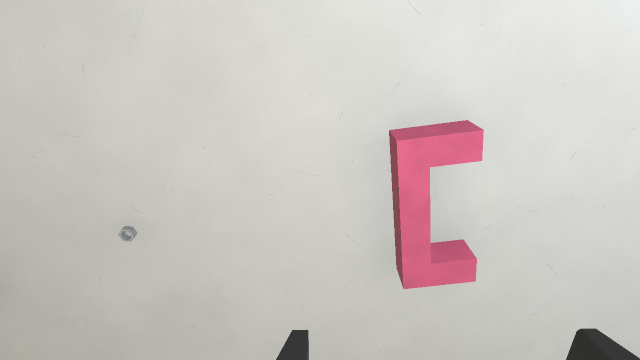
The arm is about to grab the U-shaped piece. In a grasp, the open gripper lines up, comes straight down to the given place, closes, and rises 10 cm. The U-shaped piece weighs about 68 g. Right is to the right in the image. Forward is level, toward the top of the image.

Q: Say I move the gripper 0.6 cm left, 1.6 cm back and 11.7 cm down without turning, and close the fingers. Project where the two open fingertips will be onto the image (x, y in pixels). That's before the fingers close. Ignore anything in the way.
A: (303, 217) and (437, 216)

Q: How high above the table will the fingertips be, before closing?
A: 1.5 cm

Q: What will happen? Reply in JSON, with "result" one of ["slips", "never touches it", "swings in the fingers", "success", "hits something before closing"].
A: {"result": "success"}

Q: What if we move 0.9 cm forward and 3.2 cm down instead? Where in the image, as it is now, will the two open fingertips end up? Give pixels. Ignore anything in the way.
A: (310, 265) and (525, 265)

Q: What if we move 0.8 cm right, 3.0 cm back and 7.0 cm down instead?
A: (327, 282) and (487, 281)

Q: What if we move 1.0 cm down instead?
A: (309, 325) and (553, 324)
